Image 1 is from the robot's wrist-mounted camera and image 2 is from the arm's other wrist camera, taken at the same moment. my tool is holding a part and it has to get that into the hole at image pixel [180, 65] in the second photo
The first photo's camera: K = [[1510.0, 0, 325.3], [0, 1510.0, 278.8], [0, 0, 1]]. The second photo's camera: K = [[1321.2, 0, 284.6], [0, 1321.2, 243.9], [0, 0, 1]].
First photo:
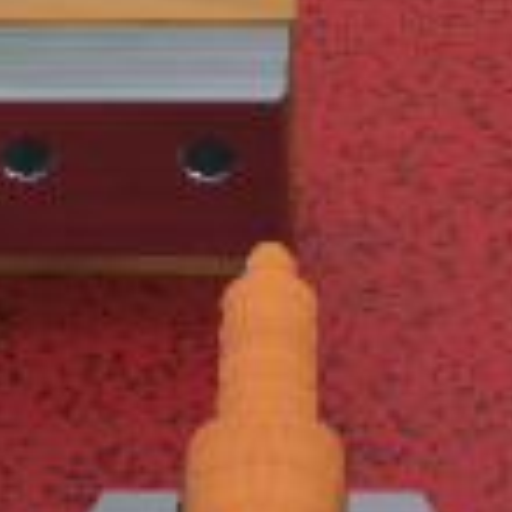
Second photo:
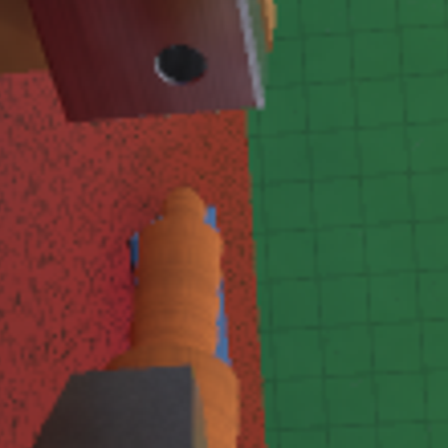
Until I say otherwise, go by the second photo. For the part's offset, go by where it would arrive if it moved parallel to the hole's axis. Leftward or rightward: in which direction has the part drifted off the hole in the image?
Rightward

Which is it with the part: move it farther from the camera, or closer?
Move it closer to the camera, 6.6 mm.

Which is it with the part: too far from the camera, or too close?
Too far from the camera, 6.6 mm.
